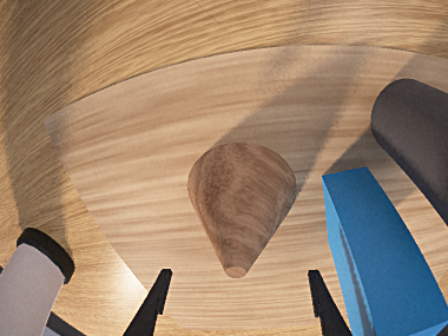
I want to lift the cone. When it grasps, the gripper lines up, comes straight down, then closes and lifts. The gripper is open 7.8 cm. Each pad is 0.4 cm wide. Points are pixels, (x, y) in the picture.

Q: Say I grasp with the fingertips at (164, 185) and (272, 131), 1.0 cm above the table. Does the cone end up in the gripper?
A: No.
